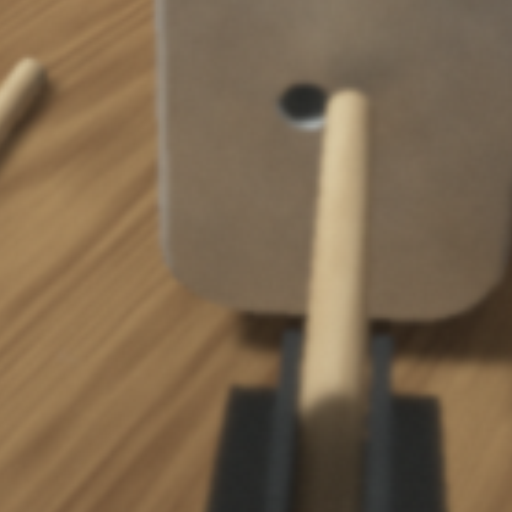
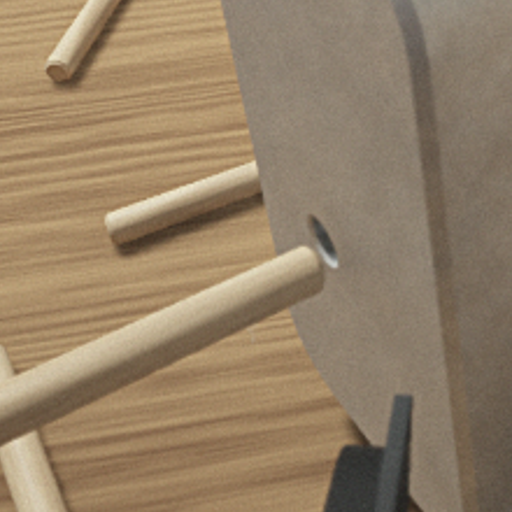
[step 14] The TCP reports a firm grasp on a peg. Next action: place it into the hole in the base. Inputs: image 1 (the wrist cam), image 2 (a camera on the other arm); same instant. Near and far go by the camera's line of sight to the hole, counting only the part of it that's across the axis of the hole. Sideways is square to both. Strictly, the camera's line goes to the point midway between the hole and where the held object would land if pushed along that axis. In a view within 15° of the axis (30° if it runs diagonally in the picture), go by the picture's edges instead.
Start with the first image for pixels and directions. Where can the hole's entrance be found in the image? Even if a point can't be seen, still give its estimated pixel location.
(305, 105)
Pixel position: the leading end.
(350, 109)
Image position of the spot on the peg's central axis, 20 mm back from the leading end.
(343, 229)
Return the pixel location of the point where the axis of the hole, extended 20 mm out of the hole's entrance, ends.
(289, 244)
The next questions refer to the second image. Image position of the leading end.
(315, 267)
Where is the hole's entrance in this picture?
(322, 240)
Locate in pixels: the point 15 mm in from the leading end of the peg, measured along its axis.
(172, 334)
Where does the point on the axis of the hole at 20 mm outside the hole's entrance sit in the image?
(140, 344)
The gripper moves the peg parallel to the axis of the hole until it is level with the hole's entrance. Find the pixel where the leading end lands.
(343, 251)
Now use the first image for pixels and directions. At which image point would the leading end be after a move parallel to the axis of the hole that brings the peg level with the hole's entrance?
(352, 89)
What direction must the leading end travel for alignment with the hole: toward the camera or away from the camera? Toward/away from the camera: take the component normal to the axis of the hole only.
Away
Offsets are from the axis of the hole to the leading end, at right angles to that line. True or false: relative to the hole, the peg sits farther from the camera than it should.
False
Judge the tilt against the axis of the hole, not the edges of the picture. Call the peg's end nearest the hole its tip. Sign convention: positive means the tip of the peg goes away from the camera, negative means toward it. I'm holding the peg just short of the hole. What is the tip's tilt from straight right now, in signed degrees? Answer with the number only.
8
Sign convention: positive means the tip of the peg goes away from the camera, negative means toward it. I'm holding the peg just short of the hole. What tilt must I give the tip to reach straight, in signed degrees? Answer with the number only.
-8
